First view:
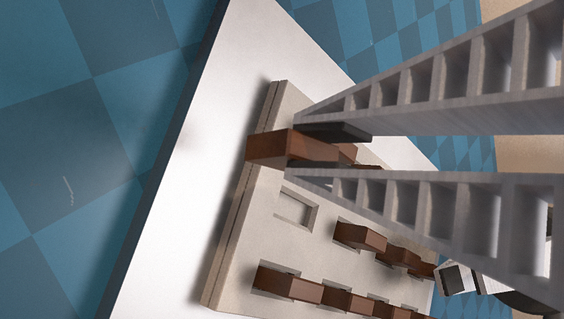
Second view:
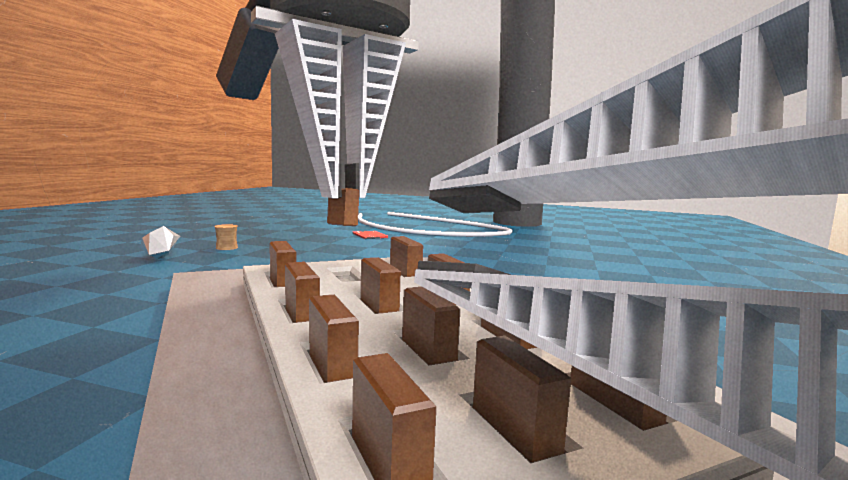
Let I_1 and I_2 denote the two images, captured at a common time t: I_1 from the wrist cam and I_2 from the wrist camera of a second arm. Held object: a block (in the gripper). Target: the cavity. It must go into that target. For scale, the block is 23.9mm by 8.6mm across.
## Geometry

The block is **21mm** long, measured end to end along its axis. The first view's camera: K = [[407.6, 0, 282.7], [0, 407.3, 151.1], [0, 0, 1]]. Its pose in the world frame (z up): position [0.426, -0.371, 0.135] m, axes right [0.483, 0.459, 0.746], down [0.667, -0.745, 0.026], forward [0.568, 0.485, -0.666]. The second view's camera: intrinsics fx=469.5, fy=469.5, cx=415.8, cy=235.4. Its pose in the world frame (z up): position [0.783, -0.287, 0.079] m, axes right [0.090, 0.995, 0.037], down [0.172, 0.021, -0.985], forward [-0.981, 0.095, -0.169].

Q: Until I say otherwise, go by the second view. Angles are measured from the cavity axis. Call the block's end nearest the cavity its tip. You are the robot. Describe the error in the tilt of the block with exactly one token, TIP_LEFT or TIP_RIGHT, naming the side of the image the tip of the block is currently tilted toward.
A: TIP_LEFT
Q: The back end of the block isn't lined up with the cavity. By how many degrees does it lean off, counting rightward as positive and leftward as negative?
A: +2°
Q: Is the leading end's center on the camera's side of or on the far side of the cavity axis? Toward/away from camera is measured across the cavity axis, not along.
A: Far side
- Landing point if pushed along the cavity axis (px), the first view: (236, 154)
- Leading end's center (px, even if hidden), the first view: (270, 156)
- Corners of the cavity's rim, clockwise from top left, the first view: (283, 190), (316, 207), (310, 228), (276, 213)
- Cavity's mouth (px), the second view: (347, 273)
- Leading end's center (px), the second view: (341, 225)
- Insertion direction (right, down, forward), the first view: [-0.75, -0.03, 0.67]
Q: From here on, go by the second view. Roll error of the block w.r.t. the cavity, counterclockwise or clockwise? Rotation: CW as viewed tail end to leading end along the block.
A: Counterclockwise
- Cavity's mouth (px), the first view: (297, 210)
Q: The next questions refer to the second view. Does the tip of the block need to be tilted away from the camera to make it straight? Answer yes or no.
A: yes
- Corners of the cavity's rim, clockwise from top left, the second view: (331, 268), (349, 267), (364, 279), (344, 280)
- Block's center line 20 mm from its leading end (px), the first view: (313, 151)
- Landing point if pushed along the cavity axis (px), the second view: (341, 254)
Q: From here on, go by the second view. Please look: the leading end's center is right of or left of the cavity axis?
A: Left
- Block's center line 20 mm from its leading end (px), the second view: (343, 191)
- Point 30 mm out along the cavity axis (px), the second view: (348, 214)
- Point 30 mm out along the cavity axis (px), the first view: (355, 219)
